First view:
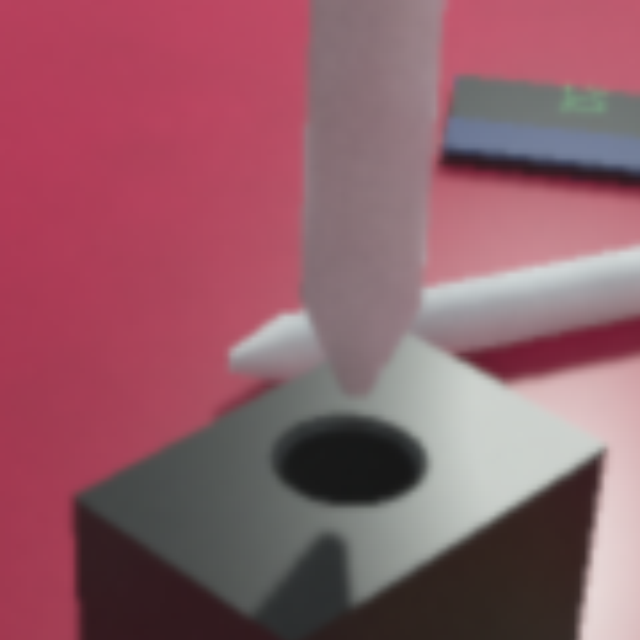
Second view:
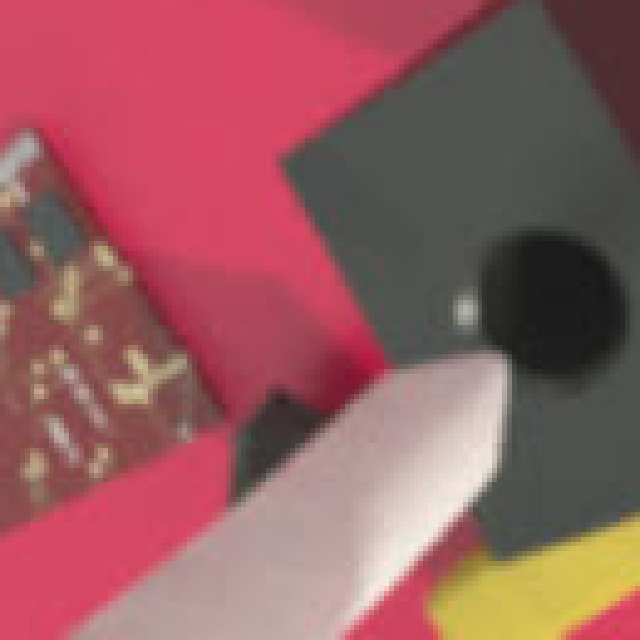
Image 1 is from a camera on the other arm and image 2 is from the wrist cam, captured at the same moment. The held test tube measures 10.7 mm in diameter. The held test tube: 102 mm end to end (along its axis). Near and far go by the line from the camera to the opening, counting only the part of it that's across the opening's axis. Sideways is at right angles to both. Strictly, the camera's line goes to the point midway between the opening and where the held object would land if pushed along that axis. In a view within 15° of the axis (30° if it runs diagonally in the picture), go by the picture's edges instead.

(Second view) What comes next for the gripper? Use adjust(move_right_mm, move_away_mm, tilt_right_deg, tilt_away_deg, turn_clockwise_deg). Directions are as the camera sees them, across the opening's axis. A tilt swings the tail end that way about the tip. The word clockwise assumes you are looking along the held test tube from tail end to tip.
adjust(0.2, -0.3, 0, 0, 0)
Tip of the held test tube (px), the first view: (356, 389)
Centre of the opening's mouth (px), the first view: (349, 459)
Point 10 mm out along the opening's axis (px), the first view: (354, 368)
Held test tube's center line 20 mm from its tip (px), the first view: (366, 192)
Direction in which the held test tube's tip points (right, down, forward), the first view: [-0.08, 0.80, 0.59]
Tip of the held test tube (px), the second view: (490, 368)
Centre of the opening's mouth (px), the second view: (542, 314)
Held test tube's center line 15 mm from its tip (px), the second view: (383, 480)
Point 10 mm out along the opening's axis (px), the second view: (482, 381)
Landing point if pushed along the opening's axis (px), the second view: (537, 315)
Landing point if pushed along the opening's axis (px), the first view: (352, 461)
